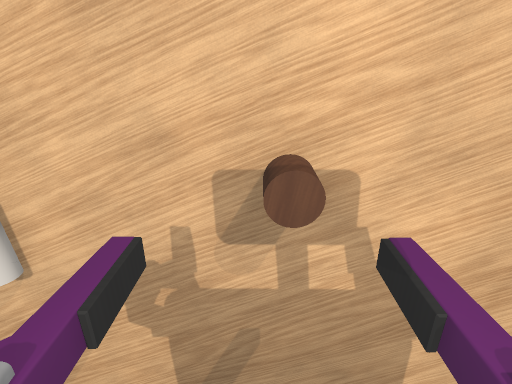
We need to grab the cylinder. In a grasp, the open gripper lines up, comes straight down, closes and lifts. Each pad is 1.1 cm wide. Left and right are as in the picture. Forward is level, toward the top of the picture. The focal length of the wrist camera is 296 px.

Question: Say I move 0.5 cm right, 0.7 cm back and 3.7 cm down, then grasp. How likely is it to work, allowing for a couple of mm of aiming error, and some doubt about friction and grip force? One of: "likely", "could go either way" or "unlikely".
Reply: unlikely

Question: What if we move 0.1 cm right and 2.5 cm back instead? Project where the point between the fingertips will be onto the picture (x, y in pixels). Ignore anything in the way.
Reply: (262, 313)

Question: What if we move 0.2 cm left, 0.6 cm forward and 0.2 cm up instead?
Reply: (255, 237)
